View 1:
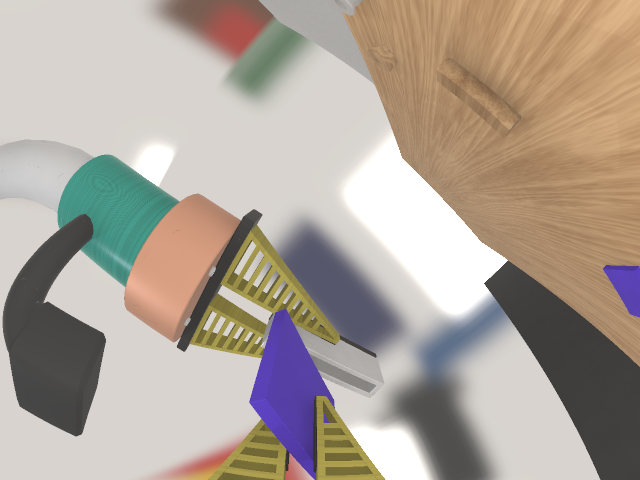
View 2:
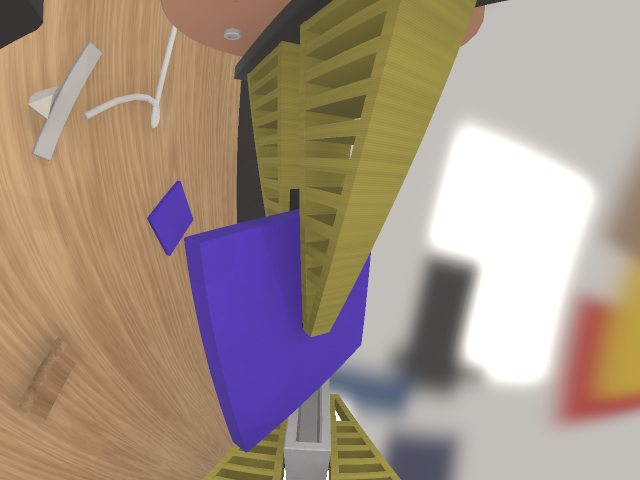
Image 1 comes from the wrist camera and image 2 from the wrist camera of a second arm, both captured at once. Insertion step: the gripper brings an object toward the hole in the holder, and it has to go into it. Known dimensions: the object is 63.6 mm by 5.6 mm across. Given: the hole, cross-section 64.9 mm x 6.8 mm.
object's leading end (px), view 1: [307, 361]
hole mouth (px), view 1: [326, 368]
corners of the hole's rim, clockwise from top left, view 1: [275, 336], [376, 386], [369, 393], [269, 345]
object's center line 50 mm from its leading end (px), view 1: [303, 438]
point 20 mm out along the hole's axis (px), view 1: [327, 395]
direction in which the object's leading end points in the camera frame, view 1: [-0.02, -0.23, 0.97]
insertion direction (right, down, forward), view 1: [-0.02, -0.27, 0.96]
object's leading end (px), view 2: [308, 388]
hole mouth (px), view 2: [311, 369]
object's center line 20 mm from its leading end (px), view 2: [308, 343]
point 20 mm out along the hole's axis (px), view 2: [313, 326]
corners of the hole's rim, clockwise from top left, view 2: [306, 323], [321, 324], [319, 441], [295, 440]
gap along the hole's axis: 2.0 mm
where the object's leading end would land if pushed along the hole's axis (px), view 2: [308, 392]
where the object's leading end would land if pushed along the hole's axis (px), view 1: [307, 358]
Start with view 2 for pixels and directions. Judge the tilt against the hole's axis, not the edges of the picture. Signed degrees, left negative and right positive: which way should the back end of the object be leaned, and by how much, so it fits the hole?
+2°
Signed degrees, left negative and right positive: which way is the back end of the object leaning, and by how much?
-2°
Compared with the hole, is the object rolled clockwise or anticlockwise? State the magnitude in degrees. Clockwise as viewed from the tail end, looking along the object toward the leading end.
clockwise, 35°
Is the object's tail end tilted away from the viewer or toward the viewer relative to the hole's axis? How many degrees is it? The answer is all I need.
toward, 1°
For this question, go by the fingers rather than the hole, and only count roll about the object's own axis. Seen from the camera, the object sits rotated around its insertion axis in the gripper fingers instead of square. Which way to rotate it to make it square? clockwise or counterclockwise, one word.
clockwise
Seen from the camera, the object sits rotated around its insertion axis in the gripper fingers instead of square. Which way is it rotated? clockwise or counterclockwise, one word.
counterclockwise
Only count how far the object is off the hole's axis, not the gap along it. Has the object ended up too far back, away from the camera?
No
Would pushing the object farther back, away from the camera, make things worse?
No
